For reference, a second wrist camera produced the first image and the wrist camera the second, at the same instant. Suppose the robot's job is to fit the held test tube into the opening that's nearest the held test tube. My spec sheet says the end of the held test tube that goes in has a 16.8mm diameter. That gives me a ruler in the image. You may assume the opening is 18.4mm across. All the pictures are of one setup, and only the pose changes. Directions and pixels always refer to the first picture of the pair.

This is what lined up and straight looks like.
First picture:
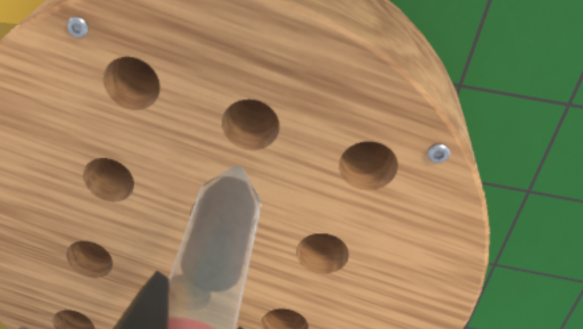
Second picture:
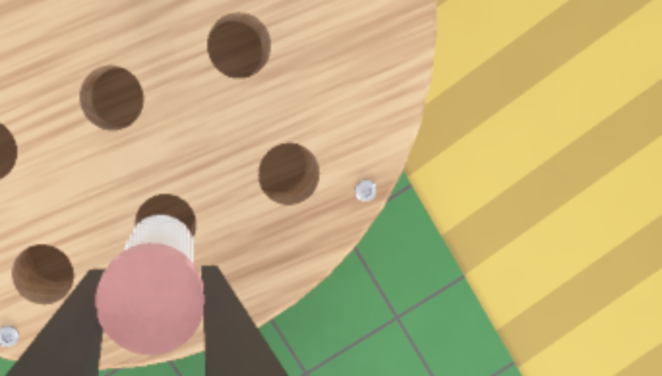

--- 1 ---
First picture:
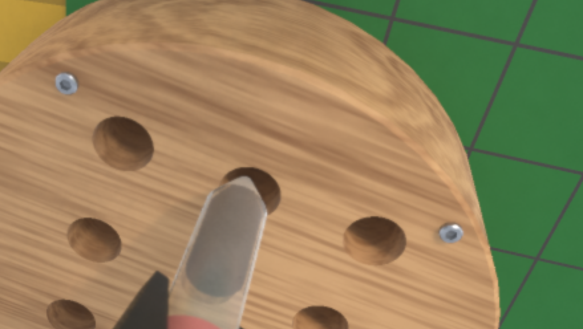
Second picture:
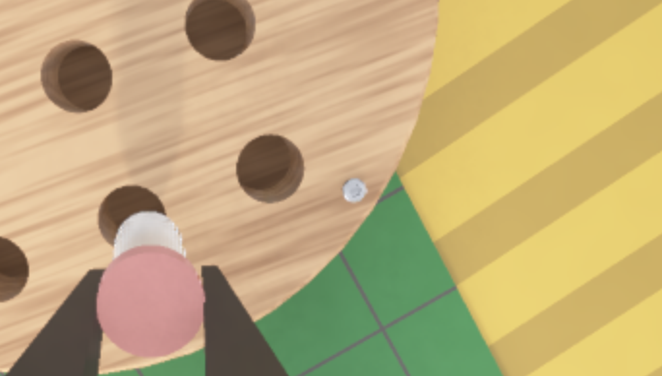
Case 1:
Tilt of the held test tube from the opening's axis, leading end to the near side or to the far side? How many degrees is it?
Far side, 2.2 degrees
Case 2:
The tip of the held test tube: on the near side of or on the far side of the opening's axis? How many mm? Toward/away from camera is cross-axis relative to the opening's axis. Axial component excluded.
Near side, 5.2 mm
